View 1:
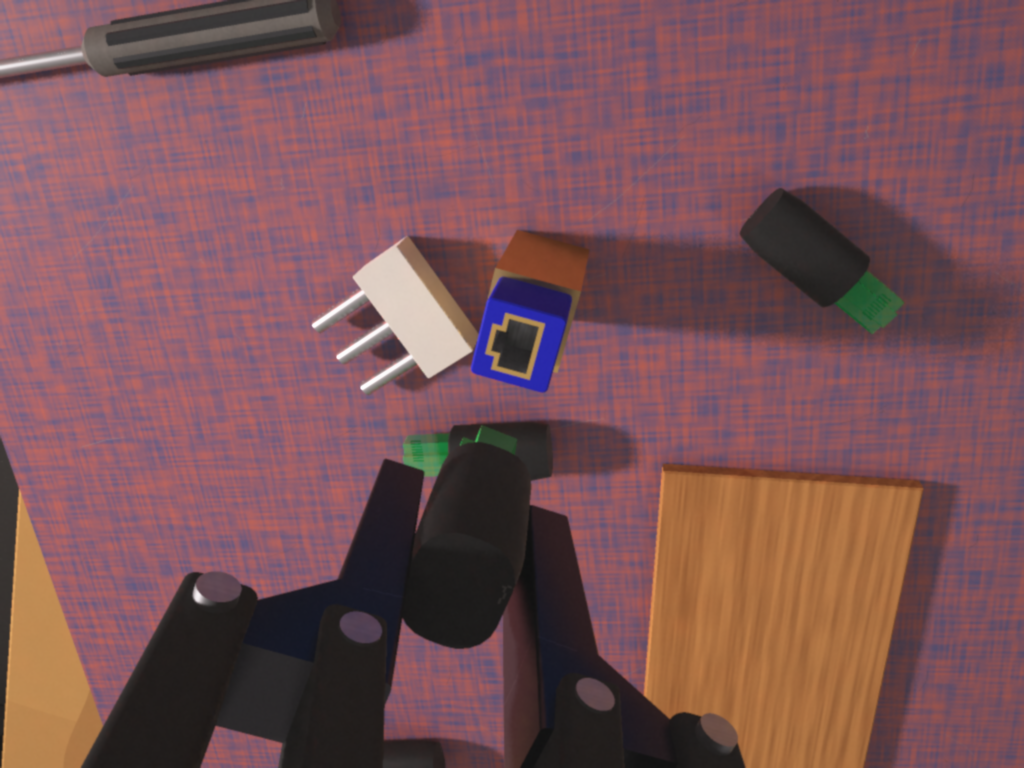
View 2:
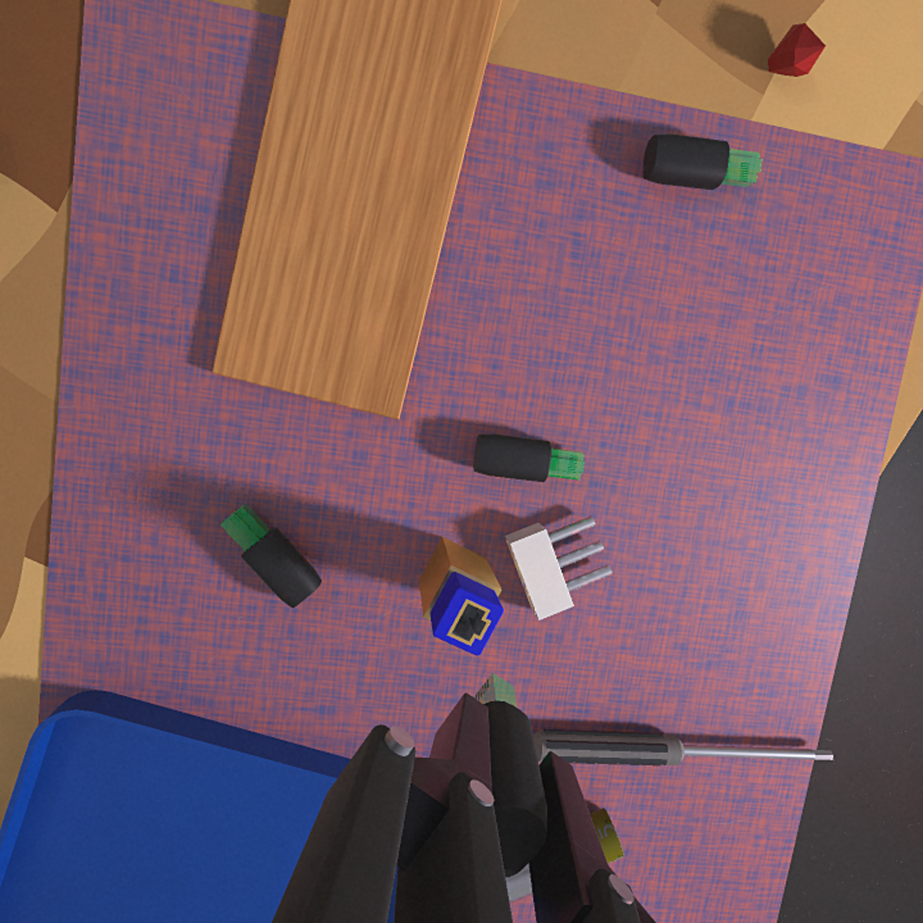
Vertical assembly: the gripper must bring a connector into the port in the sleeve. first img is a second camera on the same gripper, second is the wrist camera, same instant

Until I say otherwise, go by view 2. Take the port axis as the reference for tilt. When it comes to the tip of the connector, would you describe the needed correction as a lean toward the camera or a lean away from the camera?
Away
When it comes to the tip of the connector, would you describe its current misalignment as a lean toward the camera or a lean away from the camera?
Toward
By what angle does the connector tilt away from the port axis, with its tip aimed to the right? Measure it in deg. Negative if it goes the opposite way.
7
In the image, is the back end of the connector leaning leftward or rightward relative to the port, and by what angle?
Leftward, 7°
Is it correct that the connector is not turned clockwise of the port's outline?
No
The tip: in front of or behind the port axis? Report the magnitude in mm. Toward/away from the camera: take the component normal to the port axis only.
In front, 2.3 mm
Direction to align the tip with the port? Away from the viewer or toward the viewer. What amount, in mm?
Away, 2.3 mm
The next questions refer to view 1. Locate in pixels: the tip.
(487, 460)
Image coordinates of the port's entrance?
(517, 346)
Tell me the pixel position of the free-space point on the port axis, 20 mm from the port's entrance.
(505, 379)
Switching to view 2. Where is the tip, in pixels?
(489, 695)
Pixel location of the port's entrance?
(468, 622)
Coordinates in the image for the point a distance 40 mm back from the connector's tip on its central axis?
(501, 819)
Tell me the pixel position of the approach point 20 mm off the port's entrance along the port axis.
(476, 647)
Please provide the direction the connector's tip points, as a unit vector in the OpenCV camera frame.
[-0.02, -0.22, 0.97]
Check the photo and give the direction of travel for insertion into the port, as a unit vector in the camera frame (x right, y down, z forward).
[-0.11, -0.14, 0.98]
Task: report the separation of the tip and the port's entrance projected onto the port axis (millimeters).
52.9 mm
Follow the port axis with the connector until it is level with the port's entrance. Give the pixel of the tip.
(466, 616)
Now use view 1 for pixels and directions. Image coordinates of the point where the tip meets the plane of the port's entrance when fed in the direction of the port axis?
(523, 354)
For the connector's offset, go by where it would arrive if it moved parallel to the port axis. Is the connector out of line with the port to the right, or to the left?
right
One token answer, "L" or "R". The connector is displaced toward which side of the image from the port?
R
